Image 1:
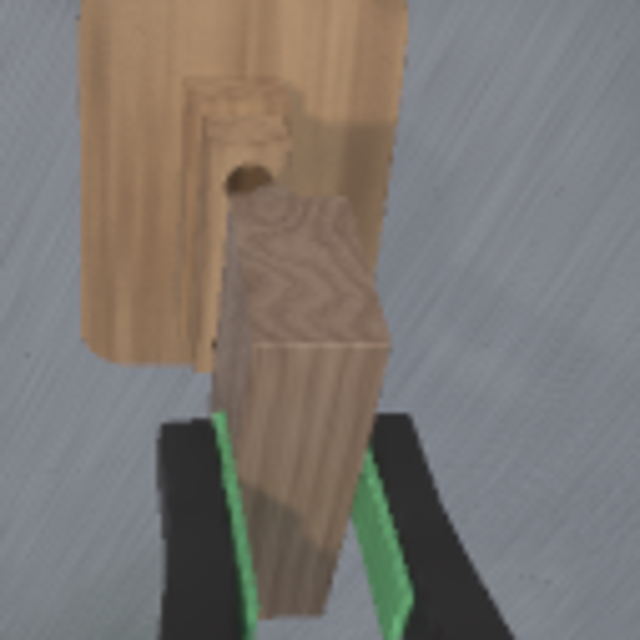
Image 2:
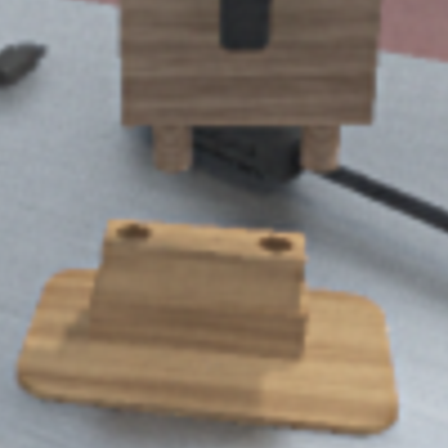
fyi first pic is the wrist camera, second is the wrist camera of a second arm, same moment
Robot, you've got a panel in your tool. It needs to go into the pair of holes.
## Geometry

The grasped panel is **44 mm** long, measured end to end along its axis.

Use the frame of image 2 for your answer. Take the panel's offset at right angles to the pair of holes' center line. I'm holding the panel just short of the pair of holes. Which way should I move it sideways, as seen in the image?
Left.
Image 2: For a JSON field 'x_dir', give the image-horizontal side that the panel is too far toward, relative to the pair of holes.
right
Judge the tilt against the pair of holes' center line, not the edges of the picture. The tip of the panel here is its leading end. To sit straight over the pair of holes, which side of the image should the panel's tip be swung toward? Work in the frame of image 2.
Left
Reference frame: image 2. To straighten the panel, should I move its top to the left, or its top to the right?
Top to the right
